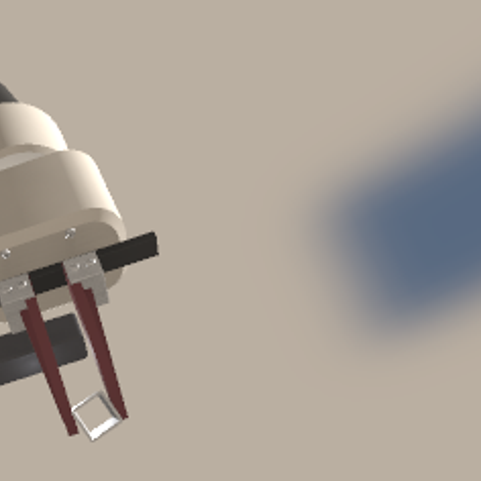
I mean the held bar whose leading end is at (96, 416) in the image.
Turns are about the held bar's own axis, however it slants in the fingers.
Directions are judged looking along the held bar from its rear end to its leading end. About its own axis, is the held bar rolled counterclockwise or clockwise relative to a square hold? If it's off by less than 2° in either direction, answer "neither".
clockwise
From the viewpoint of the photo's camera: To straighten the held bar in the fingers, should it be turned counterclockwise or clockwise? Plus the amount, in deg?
17.2° clockwise
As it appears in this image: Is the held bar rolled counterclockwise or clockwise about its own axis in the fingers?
counterclockwise
